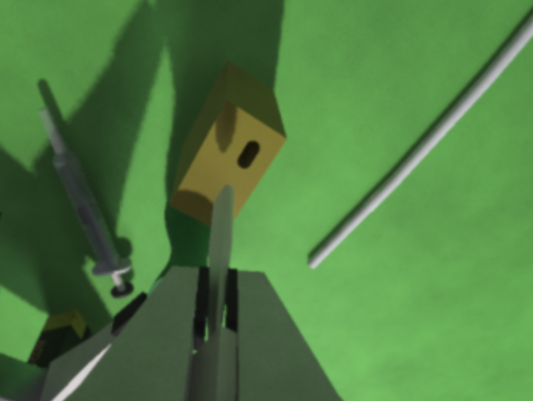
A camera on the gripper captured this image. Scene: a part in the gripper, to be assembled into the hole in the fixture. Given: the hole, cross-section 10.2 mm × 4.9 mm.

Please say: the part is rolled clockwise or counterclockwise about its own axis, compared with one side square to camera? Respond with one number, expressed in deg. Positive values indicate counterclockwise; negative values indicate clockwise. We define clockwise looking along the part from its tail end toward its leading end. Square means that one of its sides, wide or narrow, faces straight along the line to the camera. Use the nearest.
-30.8
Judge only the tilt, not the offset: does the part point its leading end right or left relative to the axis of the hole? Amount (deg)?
1.3° right
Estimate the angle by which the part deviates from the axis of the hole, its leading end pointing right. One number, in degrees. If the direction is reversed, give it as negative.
1.3
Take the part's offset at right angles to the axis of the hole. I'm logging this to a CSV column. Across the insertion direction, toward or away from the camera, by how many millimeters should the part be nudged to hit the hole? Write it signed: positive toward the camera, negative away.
8
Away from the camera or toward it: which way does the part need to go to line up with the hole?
toward
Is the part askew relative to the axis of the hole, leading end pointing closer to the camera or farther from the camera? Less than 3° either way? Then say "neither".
neither
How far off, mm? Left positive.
8 mm
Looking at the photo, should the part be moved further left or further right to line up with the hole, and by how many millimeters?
Further right, 8 mm
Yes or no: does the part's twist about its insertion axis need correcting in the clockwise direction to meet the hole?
No
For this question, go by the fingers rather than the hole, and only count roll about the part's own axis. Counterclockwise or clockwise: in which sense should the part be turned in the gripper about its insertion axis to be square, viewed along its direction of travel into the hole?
Counterclockwise
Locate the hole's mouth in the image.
(248, 154)
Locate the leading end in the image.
(224, 191)
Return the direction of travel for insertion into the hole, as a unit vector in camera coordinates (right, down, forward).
[-0.05, -0.65, 0.76]
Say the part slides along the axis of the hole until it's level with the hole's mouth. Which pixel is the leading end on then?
(224, 178)
